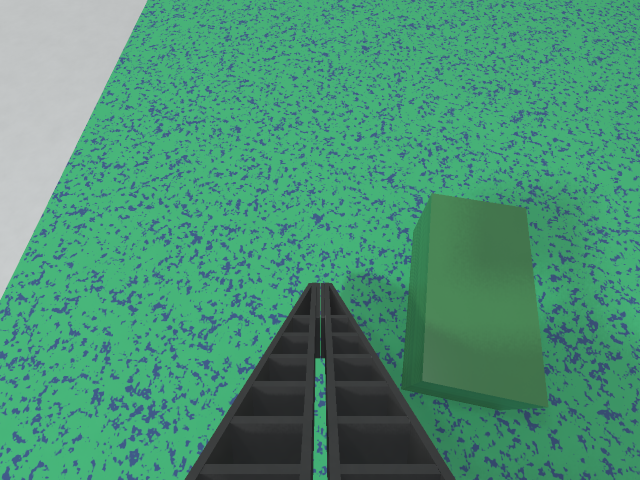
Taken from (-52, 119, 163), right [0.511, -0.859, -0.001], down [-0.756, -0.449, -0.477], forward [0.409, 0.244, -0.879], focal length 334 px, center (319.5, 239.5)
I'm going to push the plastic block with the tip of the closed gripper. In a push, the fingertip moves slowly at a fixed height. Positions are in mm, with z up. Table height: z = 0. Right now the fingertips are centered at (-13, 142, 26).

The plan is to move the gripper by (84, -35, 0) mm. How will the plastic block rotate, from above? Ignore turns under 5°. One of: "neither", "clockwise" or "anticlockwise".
clockwise

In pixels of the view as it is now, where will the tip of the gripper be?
(465, 195)

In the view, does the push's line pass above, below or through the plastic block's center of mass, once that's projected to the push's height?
Above it

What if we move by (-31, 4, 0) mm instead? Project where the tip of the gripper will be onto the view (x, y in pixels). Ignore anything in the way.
(270, 360)

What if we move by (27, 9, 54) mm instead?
(338, 163)

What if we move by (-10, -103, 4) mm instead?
(576, 479)
